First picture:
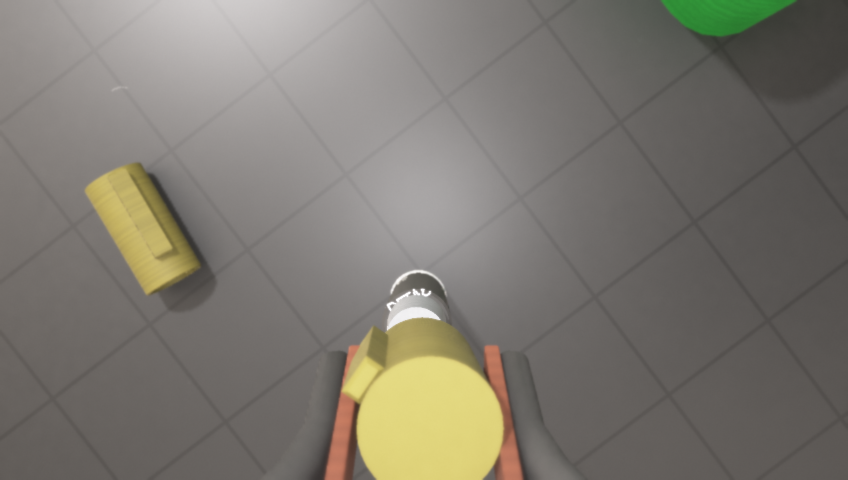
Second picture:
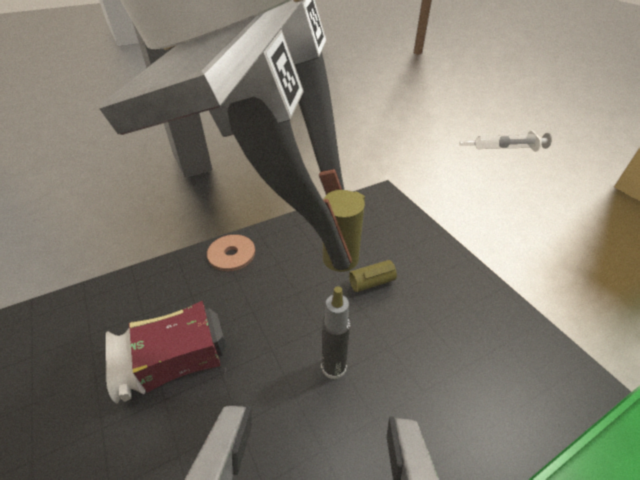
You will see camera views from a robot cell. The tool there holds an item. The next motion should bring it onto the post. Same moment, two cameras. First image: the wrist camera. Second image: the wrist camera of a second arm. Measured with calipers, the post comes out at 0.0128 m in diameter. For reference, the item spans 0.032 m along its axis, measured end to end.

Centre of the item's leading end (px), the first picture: (422, 370)
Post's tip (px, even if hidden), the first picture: (415, 346)
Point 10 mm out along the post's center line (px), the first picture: (414, 356)
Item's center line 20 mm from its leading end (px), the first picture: (426, 402)
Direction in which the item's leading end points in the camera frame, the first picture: [-0.03, -0.04, 1.00]
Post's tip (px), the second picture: (338, 289)
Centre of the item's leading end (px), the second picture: (340, 258)
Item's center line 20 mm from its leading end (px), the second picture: (342, 225)
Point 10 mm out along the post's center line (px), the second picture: (338, 276)
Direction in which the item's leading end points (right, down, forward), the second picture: [0.00, 0.69, 0.72]
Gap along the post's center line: 24 mm
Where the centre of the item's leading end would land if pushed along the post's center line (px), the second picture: (338, 291)
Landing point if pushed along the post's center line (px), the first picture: (422, 343)
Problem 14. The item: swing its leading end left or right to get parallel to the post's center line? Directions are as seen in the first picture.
Right
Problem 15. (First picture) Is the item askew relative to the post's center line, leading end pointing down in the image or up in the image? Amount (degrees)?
0 deg
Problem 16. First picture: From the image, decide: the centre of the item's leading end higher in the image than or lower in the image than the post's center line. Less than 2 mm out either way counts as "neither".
neither
